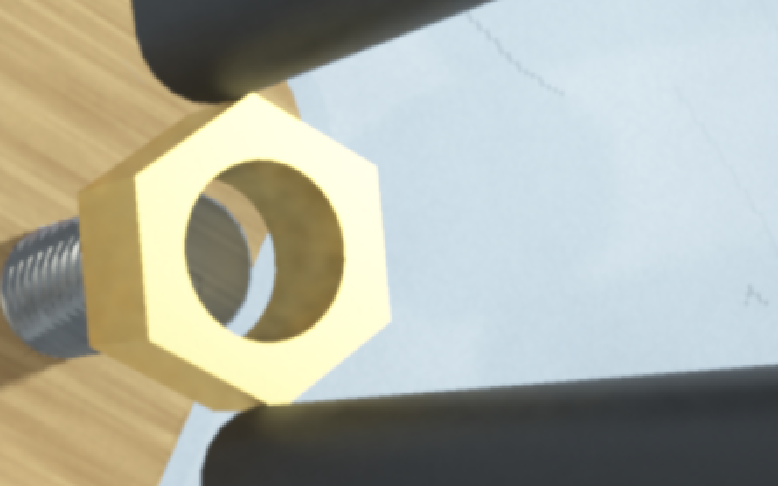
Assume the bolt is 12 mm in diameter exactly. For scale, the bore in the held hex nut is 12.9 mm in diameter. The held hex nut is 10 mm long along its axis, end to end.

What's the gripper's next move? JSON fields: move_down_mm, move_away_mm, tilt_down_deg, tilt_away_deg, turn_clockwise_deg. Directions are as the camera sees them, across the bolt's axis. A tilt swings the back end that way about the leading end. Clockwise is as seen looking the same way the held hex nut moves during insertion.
{"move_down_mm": 0.0, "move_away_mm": -0.1, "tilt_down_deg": -1, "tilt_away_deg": 0, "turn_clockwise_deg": 0}
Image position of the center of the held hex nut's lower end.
[199, 262]
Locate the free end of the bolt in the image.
[187, 265]
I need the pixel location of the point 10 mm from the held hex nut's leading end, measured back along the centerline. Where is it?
[265, 250]
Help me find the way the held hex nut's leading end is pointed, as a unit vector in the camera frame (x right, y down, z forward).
[-0.44, 0.10, 0.89]
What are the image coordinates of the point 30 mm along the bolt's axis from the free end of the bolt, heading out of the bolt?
[406, 219]
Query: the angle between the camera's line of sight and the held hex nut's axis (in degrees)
28
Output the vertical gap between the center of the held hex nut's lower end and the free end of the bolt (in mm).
1.8
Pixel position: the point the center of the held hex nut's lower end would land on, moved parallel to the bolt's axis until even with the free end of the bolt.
[188, 264]
